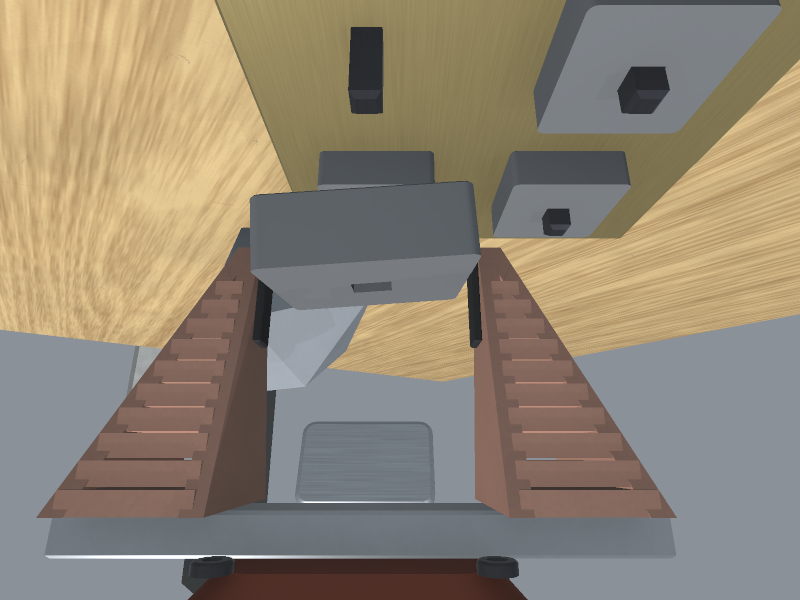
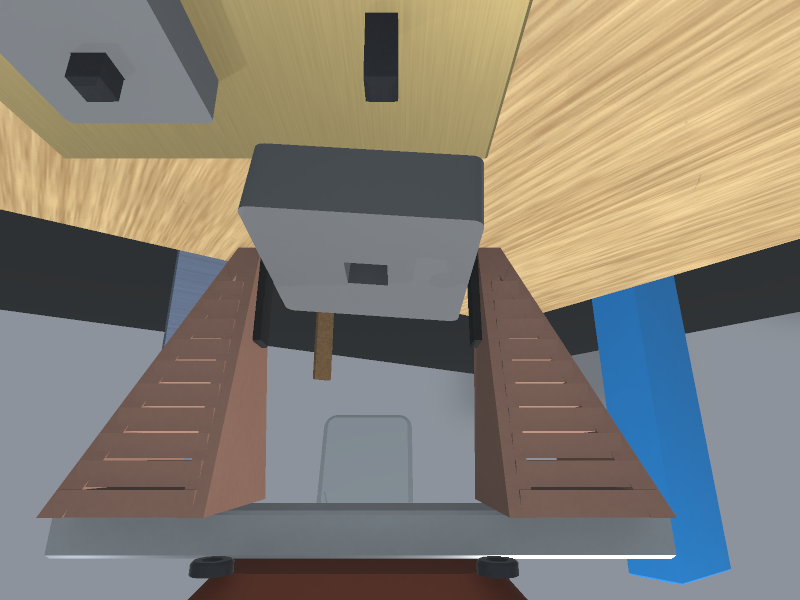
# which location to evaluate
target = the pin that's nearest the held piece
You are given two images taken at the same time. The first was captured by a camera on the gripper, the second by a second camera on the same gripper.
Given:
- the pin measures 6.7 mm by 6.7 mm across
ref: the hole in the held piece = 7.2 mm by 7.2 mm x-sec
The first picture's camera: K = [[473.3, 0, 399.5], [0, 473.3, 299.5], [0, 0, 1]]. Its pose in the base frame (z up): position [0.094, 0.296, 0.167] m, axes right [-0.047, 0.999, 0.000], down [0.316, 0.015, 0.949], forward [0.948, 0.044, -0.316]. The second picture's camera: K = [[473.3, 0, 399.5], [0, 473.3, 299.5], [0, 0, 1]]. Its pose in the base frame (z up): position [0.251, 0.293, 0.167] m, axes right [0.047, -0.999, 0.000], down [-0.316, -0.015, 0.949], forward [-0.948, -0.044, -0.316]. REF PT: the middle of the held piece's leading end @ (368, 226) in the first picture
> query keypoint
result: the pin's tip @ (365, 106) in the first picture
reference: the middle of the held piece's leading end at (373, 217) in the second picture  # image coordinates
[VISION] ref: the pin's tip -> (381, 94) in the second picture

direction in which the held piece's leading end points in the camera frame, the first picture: [-0.07, -0.98, 0.19]
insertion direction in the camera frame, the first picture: [0.00, -0.95, 0.32]
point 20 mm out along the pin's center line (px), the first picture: (363, 191)
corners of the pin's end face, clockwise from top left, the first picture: (354, 98), (376, 98), (377, 113), (356, 113)
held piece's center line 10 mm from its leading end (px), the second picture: (367, 265)
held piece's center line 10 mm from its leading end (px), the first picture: (371, 277)
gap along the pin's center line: 27.4 mm
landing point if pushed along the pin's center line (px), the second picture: (375, 94)

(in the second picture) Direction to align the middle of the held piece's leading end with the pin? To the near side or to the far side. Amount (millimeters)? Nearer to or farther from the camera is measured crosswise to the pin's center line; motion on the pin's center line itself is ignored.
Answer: 0.1 mm to the near side
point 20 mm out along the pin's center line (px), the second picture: (379, 181)

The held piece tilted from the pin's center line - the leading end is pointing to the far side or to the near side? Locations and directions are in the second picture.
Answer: far side
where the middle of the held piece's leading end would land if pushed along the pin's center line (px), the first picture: (371, 106)

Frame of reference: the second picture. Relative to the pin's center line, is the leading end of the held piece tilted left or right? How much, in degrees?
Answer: 5° right

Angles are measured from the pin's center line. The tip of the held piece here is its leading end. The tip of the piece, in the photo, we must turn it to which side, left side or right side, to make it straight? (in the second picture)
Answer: left
